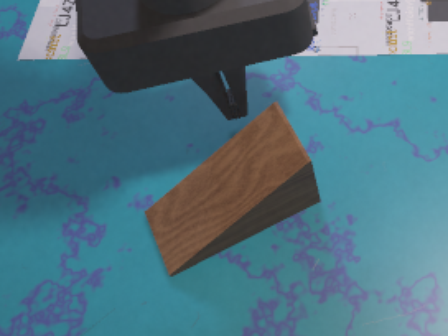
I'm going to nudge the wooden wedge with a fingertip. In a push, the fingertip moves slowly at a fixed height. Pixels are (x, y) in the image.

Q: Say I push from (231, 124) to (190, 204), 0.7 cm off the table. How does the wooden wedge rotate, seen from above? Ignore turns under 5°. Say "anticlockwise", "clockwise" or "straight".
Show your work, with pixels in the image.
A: In the image, it goes mostly down.
The center of mass is at (249, 184). Projected to the push's height, it's at (252, 191).
The push's line passes left of the center of mass.
Pushing down, left of the center of mass, turns it counterclockwise.
Answer: anticlockwise
